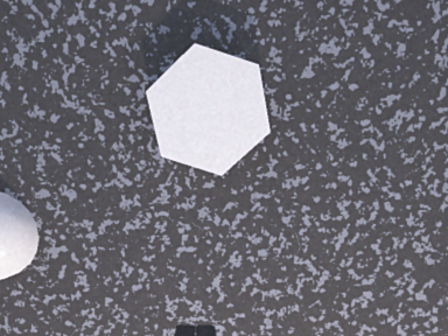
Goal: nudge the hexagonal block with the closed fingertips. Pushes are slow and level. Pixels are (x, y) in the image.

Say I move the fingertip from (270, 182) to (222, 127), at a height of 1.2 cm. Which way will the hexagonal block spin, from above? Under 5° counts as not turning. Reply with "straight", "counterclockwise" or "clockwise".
straight
